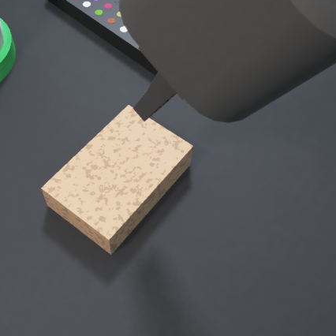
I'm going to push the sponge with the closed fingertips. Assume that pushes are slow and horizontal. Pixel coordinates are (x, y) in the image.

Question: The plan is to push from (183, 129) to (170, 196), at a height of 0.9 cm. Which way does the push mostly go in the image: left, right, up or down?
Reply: down

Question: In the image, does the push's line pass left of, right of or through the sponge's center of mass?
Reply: Right of it

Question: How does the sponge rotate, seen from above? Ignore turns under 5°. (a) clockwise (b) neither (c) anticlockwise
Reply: a
